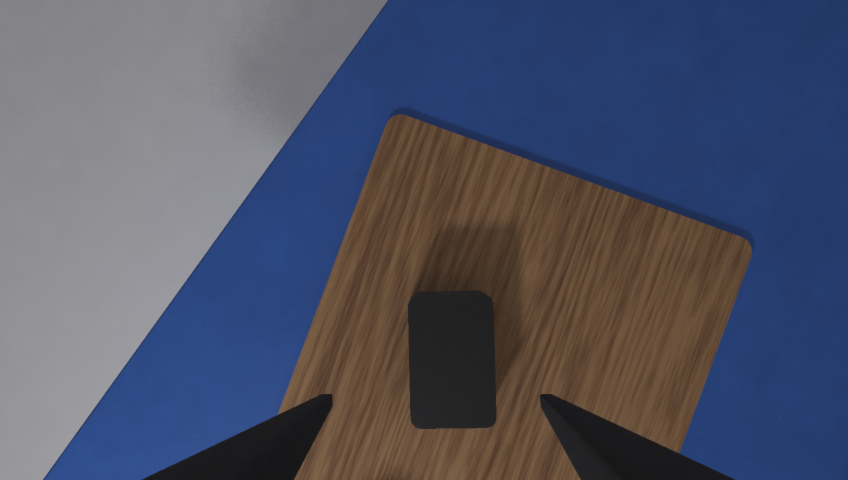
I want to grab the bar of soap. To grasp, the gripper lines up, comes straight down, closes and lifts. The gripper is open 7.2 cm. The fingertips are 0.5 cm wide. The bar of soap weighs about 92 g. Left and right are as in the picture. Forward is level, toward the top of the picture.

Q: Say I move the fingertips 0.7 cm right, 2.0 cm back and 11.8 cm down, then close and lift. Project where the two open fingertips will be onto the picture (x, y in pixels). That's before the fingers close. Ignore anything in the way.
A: (390, 363) and (504, 363)

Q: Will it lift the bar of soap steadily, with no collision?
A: No

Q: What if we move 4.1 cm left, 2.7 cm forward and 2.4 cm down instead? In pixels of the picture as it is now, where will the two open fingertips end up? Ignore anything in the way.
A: (246, 311) and (422, 311)
